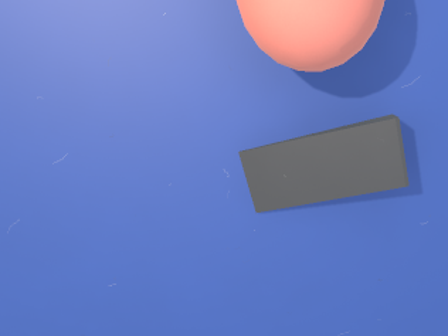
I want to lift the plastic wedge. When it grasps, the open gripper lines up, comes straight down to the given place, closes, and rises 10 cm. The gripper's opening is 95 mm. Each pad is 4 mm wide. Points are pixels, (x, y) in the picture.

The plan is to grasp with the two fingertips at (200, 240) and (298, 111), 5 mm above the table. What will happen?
A finger catches its edge, and pushes it aside.
